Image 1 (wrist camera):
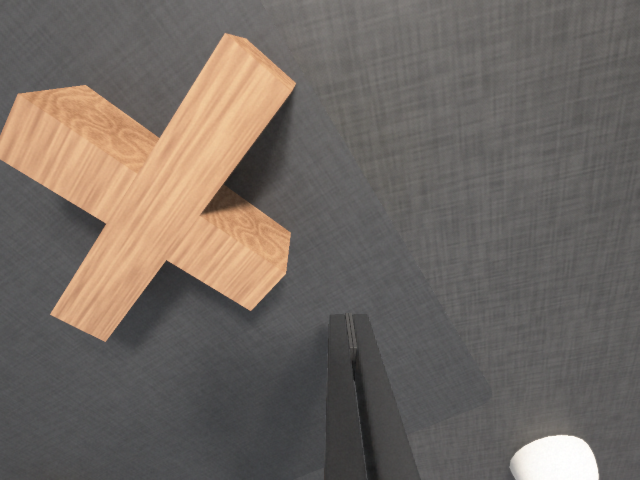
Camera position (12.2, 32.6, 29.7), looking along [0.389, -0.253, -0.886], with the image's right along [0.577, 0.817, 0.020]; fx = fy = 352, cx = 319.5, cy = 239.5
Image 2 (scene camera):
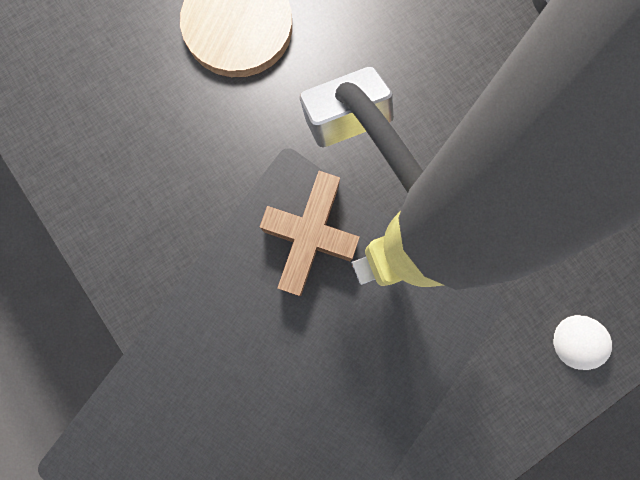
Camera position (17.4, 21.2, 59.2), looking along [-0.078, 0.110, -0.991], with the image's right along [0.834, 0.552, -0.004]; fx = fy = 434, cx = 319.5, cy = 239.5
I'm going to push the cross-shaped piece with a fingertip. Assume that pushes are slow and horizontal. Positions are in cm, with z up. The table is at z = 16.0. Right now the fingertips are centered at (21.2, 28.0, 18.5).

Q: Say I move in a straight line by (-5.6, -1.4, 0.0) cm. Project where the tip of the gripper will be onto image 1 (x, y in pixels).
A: (231, 251)

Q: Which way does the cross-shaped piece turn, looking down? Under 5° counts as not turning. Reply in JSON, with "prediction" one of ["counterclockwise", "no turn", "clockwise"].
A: {"prediction": "no turn"}

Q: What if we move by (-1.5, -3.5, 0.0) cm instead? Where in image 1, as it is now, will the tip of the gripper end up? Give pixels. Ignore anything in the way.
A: (259, 345)

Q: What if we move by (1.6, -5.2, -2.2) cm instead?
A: (277, 364)

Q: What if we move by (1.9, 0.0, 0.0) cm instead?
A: (371, 355)

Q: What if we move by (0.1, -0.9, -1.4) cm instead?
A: (329, 317)

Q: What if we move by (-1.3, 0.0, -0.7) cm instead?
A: (328, 298)

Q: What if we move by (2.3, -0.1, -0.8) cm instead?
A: (371, 349)

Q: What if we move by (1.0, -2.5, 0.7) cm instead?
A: (312, 380)
